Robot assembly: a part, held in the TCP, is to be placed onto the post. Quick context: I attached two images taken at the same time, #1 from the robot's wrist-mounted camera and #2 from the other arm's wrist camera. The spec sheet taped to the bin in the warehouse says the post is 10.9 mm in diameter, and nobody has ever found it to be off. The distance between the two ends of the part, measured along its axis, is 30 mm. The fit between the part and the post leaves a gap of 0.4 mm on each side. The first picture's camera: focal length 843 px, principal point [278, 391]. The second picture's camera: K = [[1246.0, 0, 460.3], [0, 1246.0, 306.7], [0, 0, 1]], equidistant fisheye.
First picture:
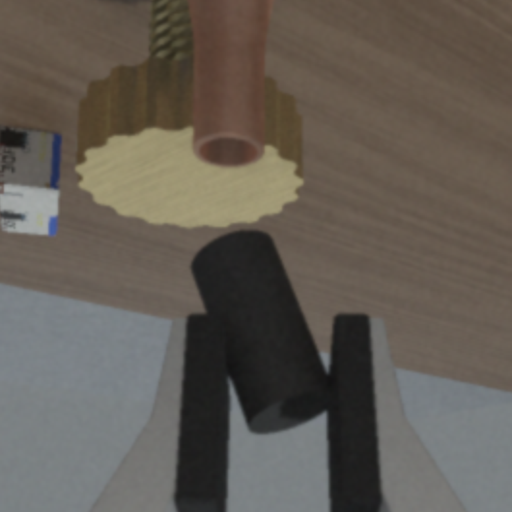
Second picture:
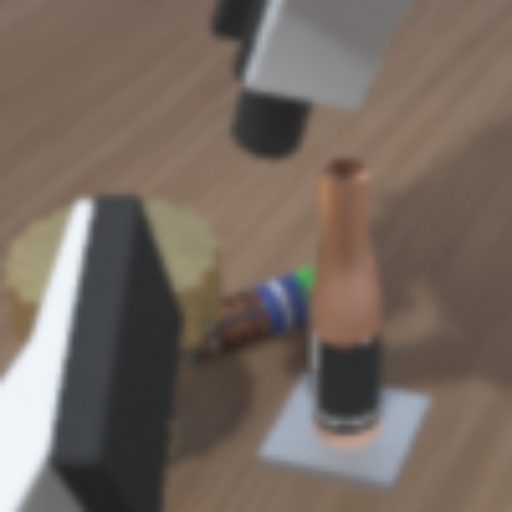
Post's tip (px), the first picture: [228, 152]
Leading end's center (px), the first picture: [232, 255]
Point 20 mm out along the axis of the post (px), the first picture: [226, 278]
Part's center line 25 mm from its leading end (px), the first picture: [282, 386]
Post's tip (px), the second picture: [344, 168]
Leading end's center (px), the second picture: [266, 134]
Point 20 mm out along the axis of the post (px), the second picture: [344, 81]
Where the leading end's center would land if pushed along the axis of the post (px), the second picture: [267, 178]
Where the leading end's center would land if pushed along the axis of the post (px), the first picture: [232, 198]
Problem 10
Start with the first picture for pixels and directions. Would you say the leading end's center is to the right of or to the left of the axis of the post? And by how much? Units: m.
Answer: Right, 0.0008 m
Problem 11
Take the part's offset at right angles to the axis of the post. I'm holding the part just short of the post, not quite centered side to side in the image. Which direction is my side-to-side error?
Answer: Rightward.
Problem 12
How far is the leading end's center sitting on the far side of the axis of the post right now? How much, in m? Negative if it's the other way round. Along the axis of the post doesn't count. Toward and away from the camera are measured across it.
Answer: +0.0164
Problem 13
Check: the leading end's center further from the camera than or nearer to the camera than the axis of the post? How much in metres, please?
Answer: Further, 0.0164 m
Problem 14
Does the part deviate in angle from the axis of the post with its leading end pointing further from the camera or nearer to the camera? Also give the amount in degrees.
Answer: Further, 11 degrees
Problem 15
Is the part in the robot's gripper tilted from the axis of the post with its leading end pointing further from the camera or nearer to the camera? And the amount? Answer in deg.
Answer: Further, 11 degrees
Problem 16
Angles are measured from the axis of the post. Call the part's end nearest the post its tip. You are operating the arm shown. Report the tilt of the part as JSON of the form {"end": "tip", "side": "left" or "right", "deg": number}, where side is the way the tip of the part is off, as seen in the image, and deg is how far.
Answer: {"end": "tip", "side": "left", "deg": 19}
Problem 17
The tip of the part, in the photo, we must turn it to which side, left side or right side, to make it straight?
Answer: right
